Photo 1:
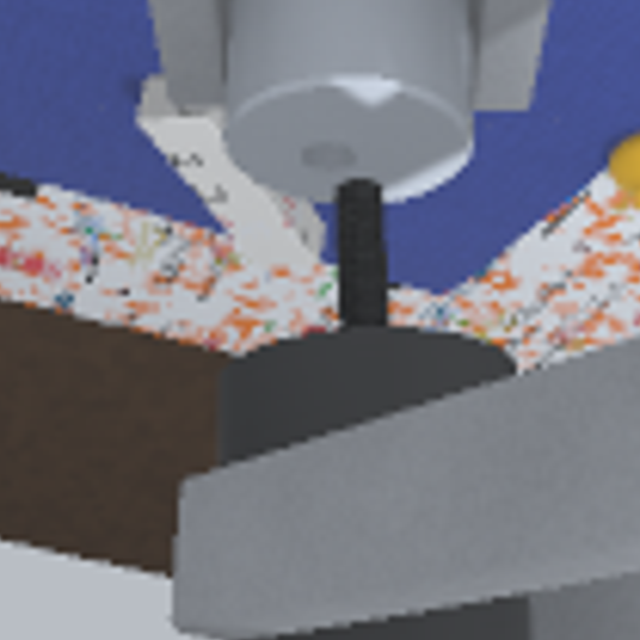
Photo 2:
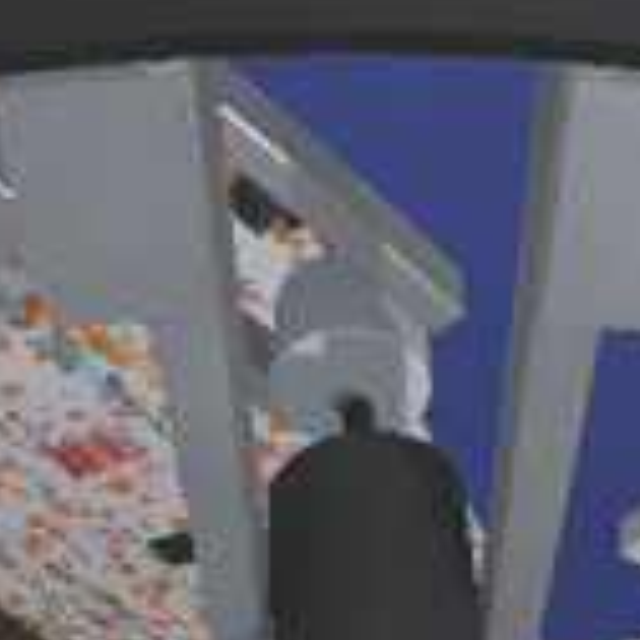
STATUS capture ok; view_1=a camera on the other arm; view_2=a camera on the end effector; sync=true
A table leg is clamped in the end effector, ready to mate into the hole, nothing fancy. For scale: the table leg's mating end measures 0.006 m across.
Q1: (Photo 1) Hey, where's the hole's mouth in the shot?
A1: (329, 157)
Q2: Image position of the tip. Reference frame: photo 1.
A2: (358, 189)
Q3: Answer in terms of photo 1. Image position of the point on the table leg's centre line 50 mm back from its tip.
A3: (378, 616)
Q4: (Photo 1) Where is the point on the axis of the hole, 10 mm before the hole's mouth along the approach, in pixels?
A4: (327, 231)
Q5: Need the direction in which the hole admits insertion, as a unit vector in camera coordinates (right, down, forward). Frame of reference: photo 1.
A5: [0.02, -0.92, 0.39]
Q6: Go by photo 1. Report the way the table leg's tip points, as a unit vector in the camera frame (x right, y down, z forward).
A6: [-0.03, -0.93, 0.37]
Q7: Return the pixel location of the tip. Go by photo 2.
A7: (357, 408)
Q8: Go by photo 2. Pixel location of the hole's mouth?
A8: (347, 403)
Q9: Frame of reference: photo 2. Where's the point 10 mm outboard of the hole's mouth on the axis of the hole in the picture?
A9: (347, 440)
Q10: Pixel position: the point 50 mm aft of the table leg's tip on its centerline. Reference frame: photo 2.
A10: (376, 626)
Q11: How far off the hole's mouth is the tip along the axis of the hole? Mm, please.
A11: 5 mm
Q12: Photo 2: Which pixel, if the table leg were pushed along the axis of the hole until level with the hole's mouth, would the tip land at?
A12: (357, 390)
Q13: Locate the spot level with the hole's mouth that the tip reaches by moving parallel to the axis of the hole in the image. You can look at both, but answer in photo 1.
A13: (358, 152)
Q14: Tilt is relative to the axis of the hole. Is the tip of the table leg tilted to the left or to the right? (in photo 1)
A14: The tip is tilted to the left.
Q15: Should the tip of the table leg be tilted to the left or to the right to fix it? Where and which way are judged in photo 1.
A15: The tip should be tilted to the right.
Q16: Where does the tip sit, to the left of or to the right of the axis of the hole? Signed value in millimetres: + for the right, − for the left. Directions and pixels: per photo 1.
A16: 4
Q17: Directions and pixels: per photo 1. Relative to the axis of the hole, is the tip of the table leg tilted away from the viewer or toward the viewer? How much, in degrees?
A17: Toward, 1°
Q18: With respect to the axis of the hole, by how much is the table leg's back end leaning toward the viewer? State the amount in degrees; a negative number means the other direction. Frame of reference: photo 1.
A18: -1
